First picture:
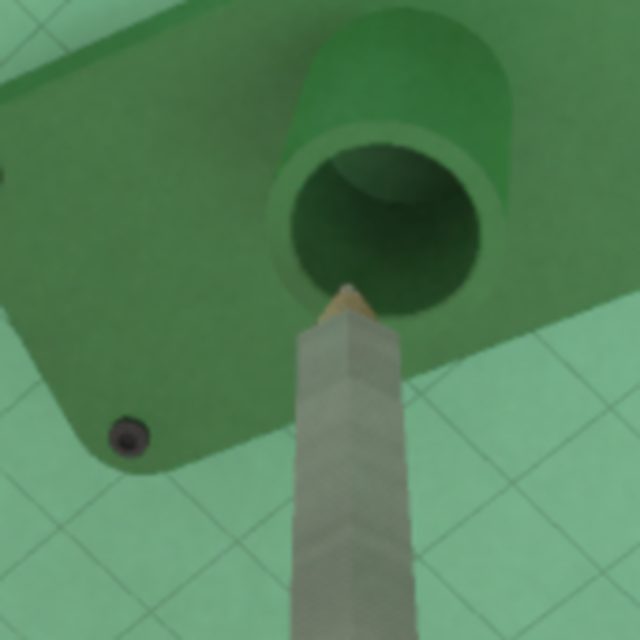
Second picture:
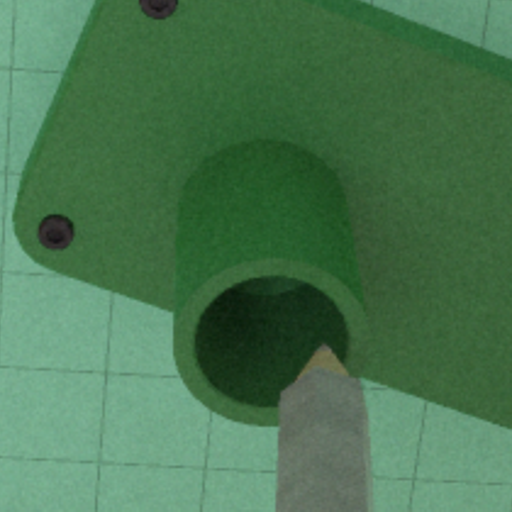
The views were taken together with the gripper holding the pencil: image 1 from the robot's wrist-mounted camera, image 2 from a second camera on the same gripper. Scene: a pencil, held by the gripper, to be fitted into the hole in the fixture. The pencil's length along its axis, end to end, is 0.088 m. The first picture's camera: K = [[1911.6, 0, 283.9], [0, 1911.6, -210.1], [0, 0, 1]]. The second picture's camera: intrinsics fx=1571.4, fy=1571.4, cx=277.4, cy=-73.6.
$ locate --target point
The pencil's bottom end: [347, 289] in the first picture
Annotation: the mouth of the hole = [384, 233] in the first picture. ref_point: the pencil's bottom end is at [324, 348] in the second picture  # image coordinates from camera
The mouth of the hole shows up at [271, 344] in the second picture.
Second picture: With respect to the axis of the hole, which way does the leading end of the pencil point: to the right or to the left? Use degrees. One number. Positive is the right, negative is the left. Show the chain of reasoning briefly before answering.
Leading end at [324, 348]
20 mm back along its center line: [325, 468]
If it were straight, that would be at [341, 486]
The difference has a component of 14.1 px to the left
At about 11.72 px/mm, that's 14.1 / 11.72 = 1.2 mm
Its back end leans asin(1.2 / 20) = 3° that way, so its leading end points to the right
=> 3
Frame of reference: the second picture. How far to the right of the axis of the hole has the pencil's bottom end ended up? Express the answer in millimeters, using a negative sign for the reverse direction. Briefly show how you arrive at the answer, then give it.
Leading end at [324, 348], hole at [271, 344]
Gap along the axis ≈ 1.7 mm
Pushed straight in, it lands at [322, 338]
Its miss has a component of 51.5 px to the right
Scale that way ≈ 10.16 px/mm
Offset = 51.5 / 10.16 = 5.1 mm
=> 5.1
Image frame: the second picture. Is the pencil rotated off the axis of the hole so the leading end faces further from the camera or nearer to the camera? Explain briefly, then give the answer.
If it were straight, the pencil would be seen about 35° from end-on
It's seen about 30° from end-on
Its back end leans 35 - 30 = 5° nearer to the camera, so its leading end points further from the camera
=> Further
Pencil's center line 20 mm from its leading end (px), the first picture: [350, 433]
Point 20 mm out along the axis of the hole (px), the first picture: [360, 367]
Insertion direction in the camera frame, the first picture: [0.13, -0.25, 0.96]
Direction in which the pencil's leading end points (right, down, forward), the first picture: [0.02, -0.25, 0.97]
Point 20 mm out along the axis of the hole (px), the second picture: [281, 480]
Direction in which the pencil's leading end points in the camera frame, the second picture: [0.02, -0.25, 0.97]
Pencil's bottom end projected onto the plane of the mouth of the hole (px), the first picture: [350, 278]
